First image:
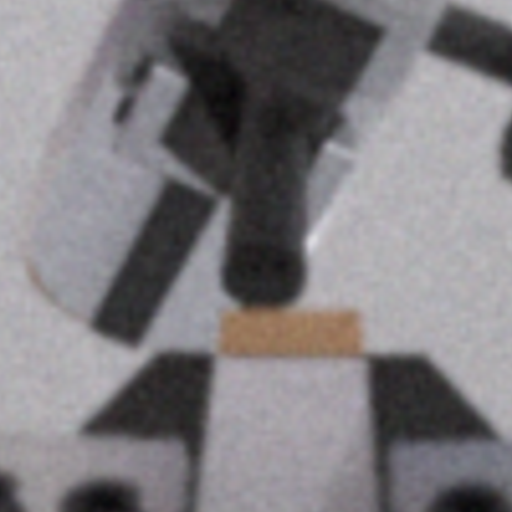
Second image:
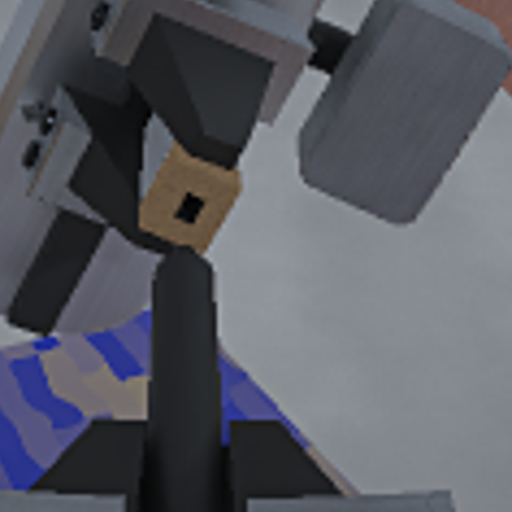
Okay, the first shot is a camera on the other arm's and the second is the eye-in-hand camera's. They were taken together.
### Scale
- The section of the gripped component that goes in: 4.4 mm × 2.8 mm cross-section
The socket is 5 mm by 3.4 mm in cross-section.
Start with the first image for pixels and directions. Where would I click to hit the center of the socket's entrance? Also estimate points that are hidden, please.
(290, 360)
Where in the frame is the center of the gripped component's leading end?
(261, 307)
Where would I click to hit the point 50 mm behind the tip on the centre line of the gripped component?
(272, 133)
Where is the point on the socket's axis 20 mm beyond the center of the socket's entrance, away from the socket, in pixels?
(292, 266)
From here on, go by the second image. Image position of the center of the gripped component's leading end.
(182, 256)
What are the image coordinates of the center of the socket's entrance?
(189, 208)
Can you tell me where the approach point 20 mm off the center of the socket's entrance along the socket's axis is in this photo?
(191, 274)
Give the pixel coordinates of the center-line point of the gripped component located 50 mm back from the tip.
(184, 483)
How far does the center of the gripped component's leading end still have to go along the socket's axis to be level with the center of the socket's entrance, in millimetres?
10.1 mm
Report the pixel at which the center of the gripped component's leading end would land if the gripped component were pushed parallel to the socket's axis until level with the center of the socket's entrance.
(182, 225)
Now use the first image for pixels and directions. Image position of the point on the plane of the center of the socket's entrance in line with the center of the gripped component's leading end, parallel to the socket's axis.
(258, 357)
